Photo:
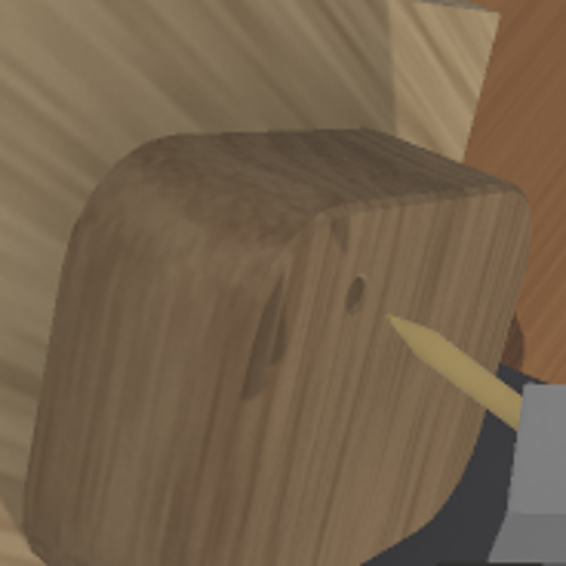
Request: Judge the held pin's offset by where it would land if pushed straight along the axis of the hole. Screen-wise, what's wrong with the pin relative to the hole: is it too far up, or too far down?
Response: It's too far down on the screen.
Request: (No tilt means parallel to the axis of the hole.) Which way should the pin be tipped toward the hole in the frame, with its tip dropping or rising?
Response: dropping
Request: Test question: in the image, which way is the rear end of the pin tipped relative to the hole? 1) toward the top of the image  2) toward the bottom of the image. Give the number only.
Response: 2
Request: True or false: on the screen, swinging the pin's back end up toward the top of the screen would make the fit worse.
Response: False
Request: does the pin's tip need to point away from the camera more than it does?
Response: yes
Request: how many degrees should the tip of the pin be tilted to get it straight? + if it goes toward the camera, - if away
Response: -16.0°
